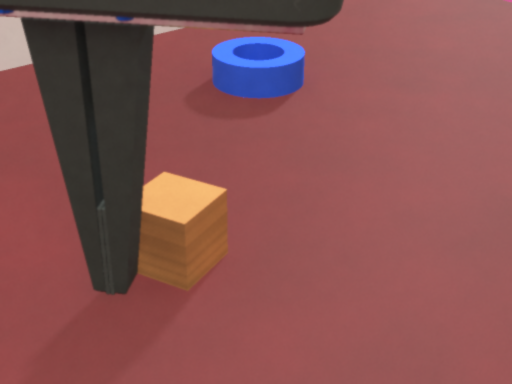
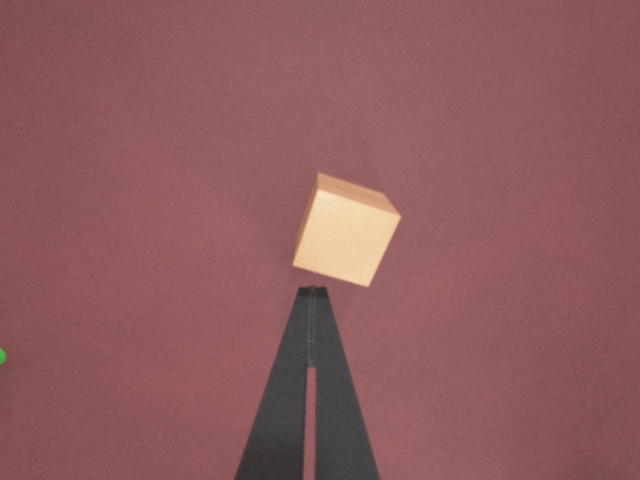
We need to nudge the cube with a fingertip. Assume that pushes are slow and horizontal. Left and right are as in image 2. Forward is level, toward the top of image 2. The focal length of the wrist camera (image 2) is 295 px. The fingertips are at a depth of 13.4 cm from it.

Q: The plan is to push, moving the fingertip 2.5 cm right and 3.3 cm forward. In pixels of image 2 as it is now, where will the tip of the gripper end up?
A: (373, 229)

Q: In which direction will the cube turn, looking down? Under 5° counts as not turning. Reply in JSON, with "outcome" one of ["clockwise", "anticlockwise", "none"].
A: {"outcome": "anticlockwise"}

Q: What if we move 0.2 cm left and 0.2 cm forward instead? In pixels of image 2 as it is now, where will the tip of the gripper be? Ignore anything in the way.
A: (308, 292)

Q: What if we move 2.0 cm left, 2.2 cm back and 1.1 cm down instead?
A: (274, 319)

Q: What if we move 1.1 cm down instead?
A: (313, 283)

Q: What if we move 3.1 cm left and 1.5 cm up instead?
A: (237, 318)

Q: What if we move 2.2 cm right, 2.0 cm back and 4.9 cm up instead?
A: (379, 434)
